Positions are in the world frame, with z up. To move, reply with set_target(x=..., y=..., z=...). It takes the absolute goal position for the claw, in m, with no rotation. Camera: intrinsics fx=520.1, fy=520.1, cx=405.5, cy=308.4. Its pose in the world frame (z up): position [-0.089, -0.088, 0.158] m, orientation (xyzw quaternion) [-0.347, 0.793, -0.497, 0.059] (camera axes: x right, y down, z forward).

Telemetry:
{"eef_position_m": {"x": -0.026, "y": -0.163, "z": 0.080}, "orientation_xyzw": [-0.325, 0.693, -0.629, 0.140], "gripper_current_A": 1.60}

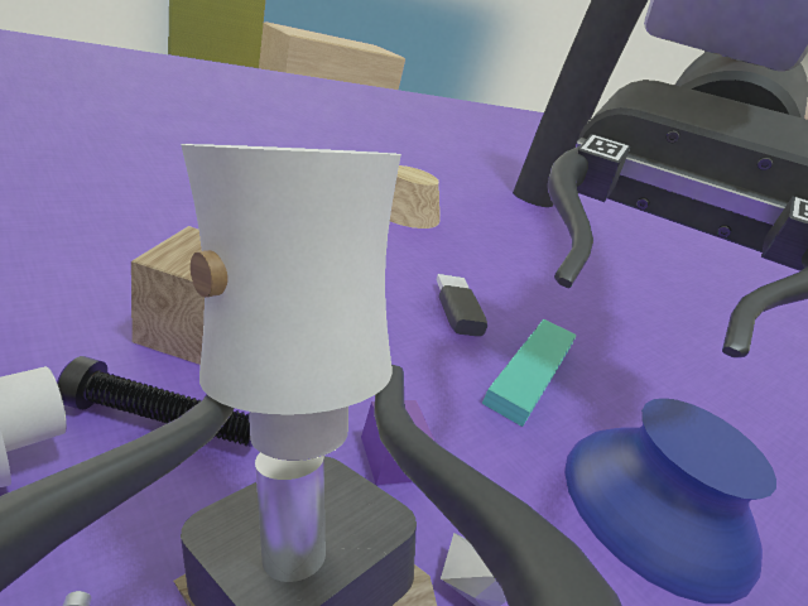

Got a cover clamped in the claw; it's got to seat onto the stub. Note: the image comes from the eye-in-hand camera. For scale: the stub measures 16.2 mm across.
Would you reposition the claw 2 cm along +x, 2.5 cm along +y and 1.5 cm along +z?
set_target(x=-0.006, y=-0.138, z=0.095)
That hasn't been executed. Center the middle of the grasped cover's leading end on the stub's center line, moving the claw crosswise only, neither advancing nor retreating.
set_target(x=-0.023, y=-0.162, z=0.079)
